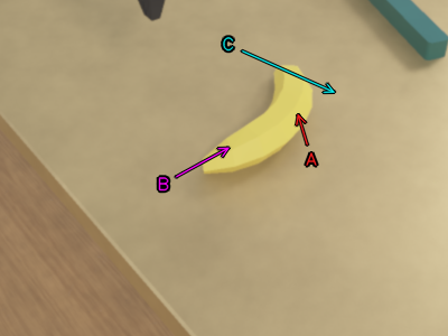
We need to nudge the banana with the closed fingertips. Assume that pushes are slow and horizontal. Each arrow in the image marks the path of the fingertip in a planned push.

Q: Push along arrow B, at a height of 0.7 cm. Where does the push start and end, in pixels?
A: From (176, 176) to (228, 148)

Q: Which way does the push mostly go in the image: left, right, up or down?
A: right

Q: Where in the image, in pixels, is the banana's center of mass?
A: (275, 116)

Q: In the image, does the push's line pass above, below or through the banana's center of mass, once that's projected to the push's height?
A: Through it

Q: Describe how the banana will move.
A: It slides along with almost no turn.
